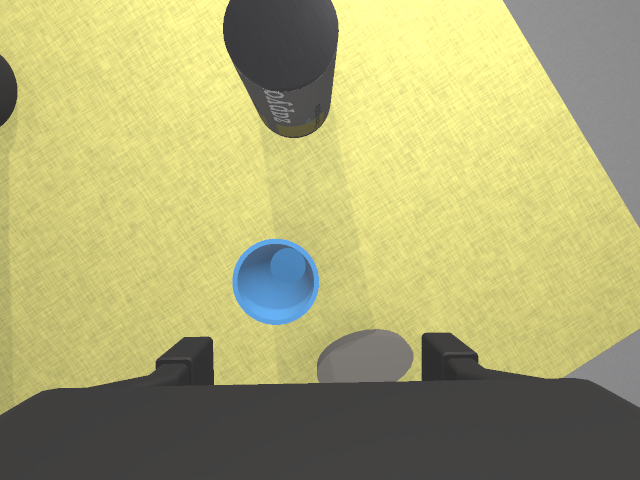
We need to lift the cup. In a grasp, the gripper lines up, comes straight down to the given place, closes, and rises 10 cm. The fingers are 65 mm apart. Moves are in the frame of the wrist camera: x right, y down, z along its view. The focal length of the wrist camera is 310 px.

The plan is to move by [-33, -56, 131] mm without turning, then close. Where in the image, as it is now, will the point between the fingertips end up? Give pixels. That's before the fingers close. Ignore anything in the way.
[274, 221]

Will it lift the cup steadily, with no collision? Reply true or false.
false
